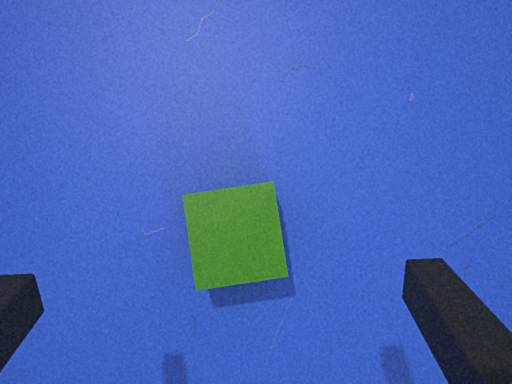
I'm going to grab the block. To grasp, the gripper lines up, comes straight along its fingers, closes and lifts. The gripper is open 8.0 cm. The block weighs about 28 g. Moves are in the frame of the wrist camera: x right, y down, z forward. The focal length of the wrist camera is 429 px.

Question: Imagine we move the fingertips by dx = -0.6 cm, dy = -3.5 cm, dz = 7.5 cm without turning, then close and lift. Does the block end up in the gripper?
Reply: No.
